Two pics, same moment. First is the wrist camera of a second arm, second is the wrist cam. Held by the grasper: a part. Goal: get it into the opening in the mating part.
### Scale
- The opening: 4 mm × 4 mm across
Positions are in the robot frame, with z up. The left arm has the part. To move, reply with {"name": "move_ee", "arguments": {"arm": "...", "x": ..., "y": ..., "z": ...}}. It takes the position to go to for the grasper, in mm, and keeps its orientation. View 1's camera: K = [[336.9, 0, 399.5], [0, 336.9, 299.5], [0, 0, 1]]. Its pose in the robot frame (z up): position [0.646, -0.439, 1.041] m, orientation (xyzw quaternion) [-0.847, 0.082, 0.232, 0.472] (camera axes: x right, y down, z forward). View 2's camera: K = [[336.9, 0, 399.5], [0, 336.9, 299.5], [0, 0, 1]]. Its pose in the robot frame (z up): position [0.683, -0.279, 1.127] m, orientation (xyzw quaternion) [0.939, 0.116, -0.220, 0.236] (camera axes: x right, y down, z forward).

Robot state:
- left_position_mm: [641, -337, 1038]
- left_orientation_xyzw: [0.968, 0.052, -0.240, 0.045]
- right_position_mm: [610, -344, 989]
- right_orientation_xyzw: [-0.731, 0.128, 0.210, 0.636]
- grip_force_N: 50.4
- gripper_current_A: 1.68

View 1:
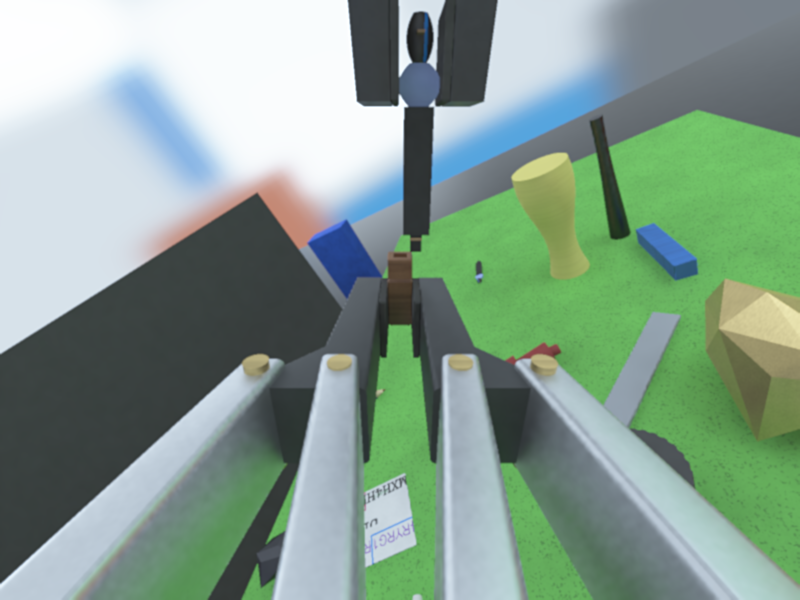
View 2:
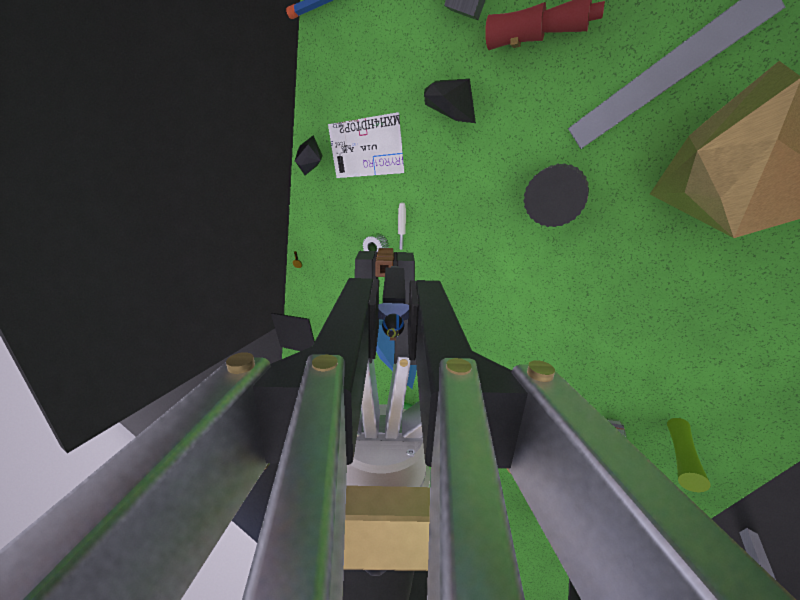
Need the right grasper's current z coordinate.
989
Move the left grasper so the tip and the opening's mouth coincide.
{"name": "move_ee", "arguments": {"arm": "left", "x": 636, "y": -338, "z": 1039}}
